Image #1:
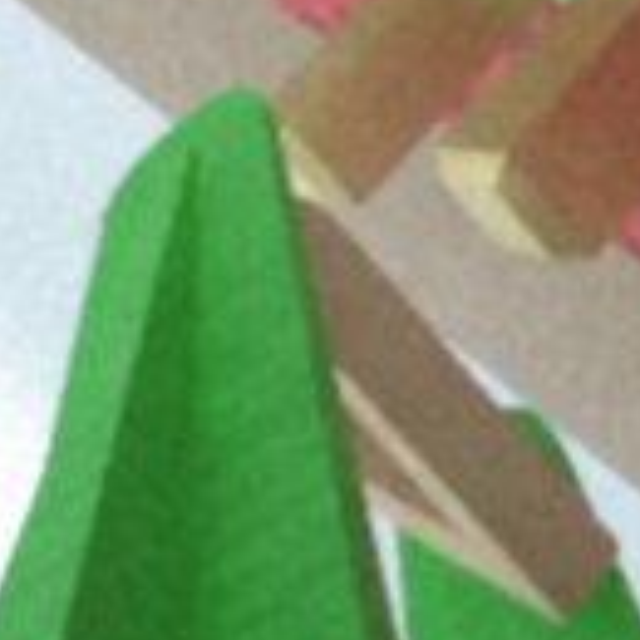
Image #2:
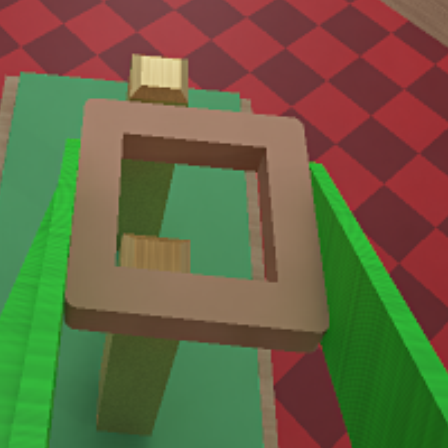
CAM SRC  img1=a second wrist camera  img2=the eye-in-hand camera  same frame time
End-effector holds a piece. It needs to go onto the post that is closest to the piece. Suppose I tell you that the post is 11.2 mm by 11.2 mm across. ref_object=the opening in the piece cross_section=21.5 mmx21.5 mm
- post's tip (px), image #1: (496, 218)
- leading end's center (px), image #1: (363, 336)
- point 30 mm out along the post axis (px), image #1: (245, 507)
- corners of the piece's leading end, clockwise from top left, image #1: (145, 159), (319, 197), (633, 555), (395, 438)
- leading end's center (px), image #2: (188, 227)
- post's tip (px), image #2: (157, 262)
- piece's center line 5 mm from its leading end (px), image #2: (193, 208)
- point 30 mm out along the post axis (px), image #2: (182, 152)
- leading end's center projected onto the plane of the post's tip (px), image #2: (175, 277)
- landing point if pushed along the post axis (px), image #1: (487, 194)
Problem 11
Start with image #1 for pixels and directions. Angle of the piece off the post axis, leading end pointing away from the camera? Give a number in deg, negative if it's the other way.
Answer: 0
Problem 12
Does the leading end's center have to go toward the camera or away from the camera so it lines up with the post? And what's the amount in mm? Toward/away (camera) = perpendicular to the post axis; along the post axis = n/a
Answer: away, 3.3 mm
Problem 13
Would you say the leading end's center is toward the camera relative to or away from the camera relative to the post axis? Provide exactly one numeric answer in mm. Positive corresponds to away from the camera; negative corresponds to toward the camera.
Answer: -3.3
